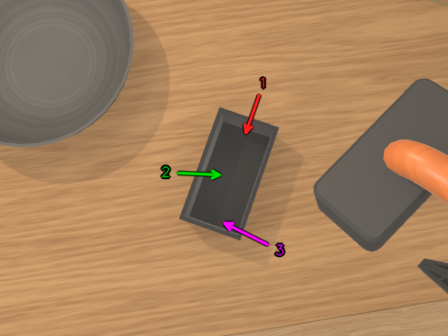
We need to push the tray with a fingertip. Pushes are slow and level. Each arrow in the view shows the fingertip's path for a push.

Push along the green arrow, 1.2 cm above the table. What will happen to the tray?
It slides along with almost no turn.
